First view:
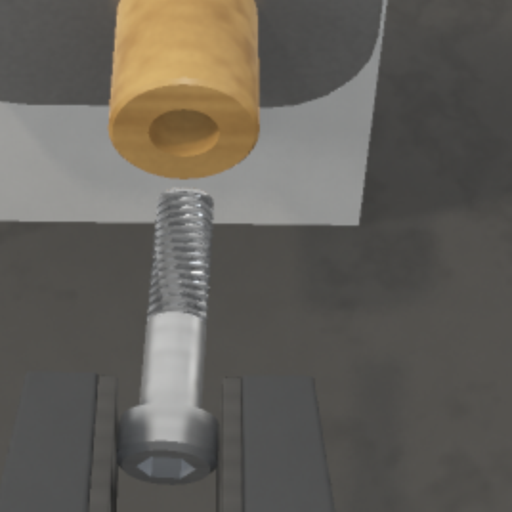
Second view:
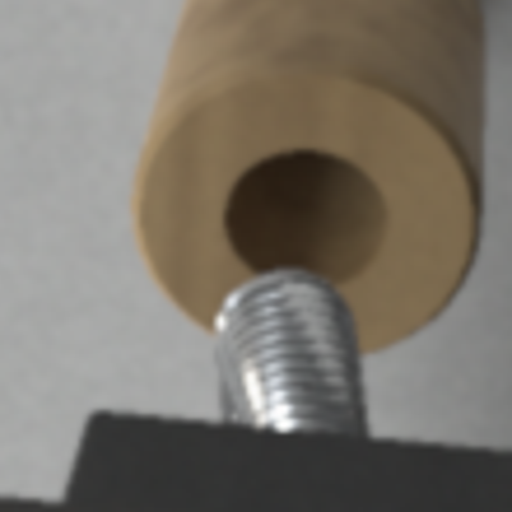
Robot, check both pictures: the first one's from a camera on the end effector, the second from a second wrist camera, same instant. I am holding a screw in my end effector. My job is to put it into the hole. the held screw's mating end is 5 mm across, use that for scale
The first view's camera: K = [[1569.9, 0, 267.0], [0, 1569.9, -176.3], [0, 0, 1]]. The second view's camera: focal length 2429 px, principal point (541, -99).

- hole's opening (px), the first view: (183, 133)
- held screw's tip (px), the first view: (185, 200)
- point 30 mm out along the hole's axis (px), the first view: (174, 445)
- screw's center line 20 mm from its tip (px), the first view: (168, 433)
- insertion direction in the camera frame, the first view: [-0.02, -0.62, 0.79]
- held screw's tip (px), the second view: (285, 325)
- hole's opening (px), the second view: (306, 221)
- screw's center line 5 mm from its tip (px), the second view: (294, 415)
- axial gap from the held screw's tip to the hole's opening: 8 mm
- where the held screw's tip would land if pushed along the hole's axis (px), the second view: (302, 213)
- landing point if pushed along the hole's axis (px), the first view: (187, 131)

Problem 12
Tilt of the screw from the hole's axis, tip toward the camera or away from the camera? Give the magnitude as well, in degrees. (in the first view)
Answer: toward, 9°

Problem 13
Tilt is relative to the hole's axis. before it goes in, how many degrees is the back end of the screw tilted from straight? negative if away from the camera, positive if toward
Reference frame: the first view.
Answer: -9°

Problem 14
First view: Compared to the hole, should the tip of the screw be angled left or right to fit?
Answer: Left.

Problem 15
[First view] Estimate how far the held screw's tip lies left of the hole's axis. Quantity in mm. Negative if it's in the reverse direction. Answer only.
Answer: 0

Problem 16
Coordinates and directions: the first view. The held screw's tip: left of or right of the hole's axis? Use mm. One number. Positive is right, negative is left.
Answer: 0

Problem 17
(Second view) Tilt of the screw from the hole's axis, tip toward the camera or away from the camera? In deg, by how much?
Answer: toward, 2°
